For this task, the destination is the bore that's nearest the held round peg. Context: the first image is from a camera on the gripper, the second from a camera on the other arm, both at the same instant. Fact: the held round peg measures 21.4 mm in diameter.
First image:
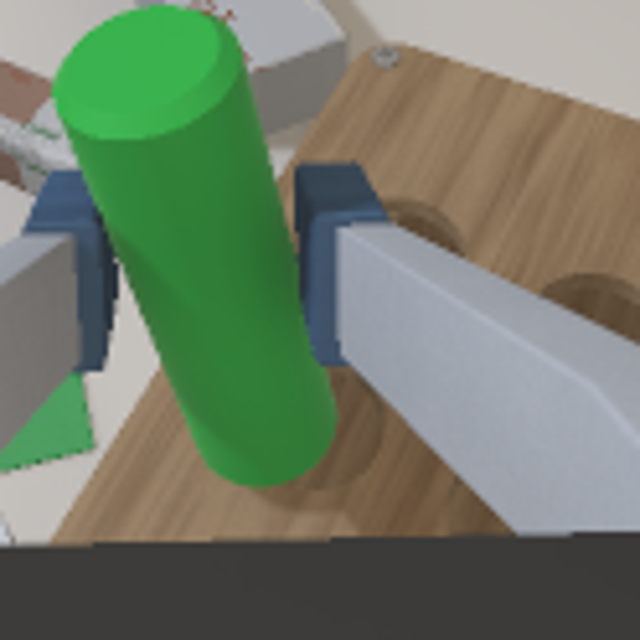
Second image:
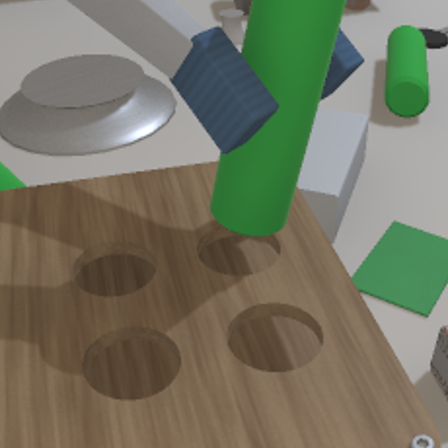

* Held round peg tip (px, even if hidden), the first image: (266, 427)
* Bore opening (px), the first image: (310, 419)
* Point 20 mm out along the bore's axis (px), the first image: (309, 353)
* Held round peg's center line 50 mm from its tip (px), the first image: (190, 202)
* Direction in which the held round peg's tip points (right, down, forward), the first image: [0.24, 0.73, 0.64]
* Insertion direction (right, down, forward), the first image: [0.09, 0.67, 0.74]
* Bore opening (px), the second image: (238, 248)
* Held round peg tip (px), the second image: (247, 217)
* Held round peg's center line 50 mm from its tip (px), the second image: (287, 48)
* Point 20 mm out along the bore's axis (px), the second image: (238, 186)
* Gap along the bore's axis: 5.0 mm
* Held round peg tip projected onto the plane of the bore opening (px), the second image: (246, 232)
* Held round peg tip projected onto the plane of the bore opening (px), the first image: (267, 442)
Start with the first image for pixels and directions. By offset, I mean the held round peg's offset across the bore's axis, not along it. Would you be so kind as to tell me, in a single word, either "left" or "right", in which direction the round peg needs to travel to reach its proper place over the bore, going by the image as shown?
right
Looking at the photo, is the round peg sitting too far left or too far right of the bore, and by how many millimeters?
Too far left, 6.6 mm
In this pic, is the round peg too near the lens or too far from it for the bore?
Too near
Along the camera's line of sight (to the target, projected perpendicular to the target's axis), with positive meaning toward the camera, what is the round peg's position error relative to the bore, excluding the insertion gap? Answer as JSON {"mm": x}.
{"mm": 3.7}
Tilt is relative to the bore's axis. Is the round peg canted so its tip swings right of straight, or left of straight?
Right
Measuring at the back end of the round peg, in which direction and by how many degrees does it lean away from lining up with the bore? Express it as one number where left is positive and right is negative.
+9°
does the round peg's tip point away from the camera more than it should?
no
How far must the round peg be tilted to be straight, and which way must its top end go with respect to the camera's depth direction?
6 degrees, top end toward the camera
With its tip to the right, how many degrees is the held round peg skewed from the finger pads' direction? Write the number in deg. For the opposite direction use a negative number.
11
